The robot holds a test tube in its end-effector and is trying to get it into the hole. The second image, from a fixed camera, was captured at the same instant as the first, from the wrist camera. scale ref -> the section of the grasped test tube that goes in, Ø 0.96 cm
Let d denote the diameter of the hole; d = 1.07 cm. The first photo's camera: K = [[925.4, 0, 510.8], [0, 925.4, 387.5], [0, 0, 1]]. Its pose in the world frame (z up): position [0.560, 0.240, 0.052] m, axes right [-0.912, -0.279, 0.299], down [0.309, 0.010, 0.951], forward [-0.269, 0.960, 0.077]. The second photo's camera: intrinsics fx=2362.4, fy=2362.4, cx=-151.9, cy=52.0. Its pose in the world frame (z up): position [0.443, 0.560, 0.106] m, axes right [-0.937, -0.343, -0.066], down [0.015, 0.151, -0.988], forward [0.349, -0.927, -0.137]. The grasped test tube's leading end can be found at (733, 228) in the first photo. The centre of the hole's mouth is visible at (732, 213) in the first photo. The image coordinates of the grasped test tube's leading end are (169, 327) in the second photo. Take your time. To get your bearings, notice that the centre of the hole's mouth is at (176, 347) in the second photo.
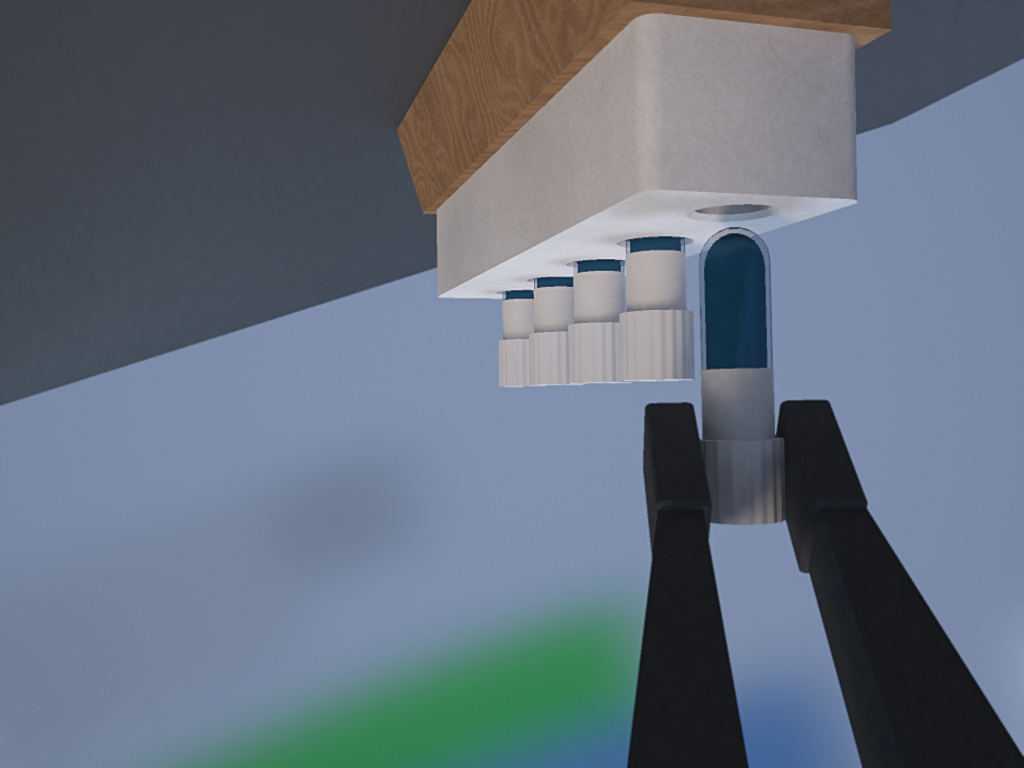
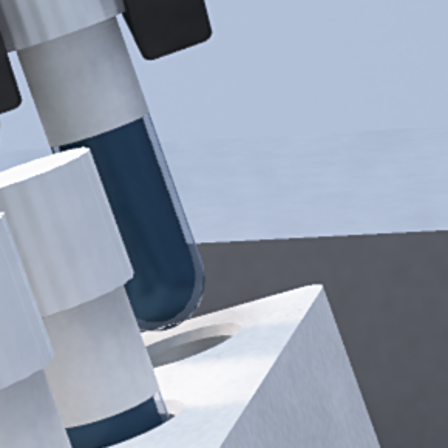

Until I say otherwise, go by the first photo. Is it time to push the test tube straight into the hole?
Yes. It's lined up and straight, so slide it straight in.
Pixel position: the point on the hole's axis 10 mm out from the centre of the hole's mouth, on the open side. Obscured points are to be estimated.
(734, 286)
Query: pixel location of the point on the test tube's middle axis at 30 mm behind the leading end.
(738, 447)
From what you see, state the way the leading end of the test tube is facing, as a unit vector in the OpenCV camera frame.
[-0.02, -1.00, 0.01]
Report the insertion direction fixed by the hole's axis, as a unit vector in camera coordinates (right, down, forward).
[-0.02, -1.00, 0.01]
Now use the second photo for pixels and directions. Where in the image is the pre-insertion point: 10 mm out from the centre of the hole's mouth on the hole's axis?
(139, 245)
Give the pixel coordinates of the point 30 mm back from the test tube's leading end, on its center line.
(60, 19)
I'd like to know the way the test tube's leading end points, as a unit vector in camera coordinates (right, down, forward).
[0.34, 0.94, 0.02]
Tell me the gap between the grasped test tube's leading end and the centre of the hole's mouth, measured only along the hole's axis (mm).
2.0 mm
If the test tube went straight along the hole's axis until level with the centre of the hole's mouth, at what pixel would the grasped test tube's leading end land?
(177, 347)
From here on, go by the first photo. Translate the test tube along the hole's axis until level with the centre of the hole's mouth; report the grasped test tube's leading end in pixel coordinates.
(733, 213)
